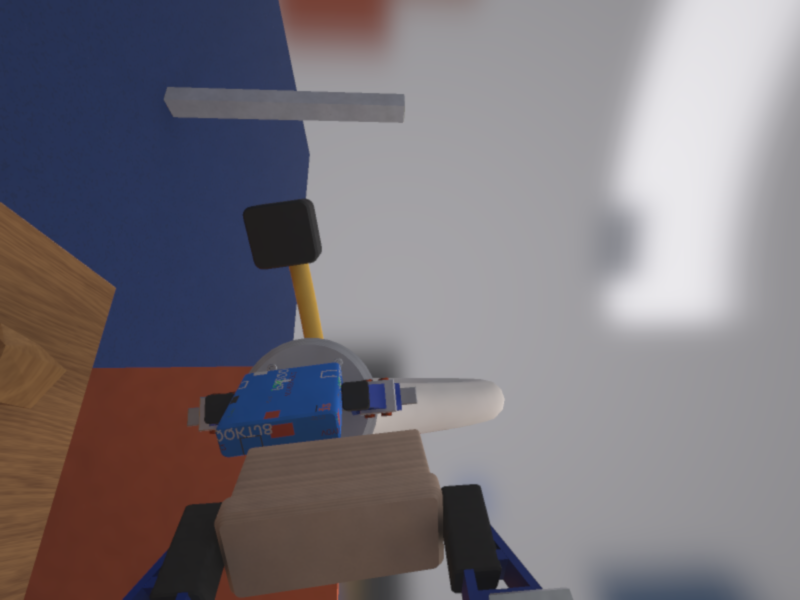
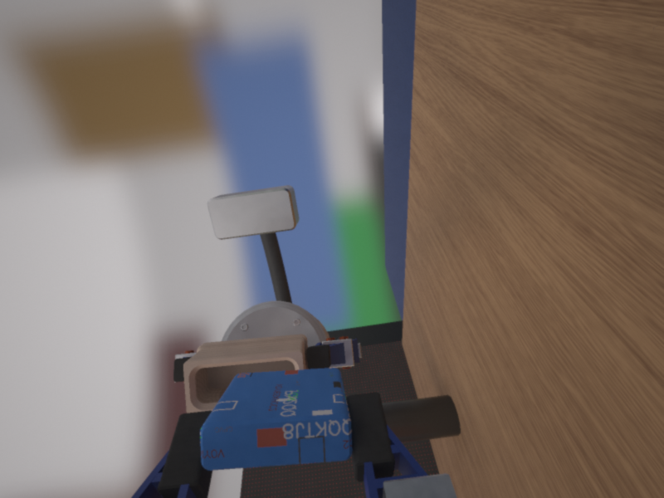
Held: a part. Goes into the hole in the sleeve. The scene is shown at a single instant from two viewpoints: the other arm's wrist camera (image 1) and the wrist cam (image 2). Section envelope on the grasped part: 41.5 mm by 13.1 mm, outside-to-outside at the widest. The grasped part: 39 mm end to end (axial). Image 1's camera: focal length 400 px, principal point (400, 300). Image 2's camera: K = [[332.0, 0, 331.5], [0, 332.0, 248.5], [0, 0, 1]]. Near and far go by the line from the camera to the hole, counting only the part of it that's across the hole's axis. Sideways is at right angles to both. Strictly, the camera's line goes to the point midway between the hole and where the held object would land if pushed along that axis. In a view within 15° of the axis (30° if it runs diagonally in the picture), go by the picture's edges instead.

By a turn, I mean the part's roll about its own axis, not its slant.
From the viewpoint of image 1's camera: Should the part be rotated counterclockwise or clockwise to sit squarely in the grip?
Clockwise
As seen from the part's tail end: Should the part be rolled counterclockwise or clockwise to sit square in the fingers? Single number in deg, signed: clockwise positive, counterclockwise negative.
-3
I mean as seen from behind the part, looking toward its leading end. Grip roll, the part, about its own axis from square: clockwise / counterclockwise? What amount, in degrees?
Clockwise, 3°
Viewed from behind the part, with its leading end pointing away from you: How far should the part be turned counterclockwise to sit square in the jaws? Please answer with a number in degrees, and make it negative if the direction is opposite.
3
